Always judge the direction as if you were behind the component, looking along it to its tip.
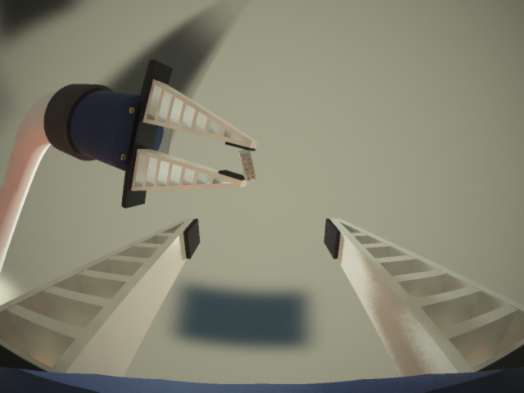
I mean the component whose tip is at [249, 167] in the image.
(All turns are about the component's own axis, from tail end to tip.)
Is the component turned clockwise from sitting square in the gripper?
Yes
